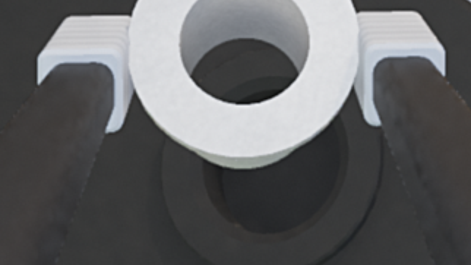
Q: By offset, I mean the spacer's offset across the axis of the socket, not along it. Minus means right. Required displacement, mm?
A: 3.7 mm

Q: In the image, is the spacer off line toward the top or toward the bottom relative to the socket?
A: Toward the top

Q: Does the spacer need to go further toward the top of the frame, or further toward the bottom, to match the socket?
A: Further toward the bottom

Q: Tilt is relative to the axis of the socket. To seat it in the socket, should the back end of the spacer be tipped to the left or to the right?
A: left

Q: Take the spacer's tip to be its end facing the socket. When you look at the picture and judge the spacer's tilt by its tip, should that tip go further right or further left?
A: The tip should go further right.

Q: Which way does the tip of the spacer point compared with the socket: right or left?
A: Left
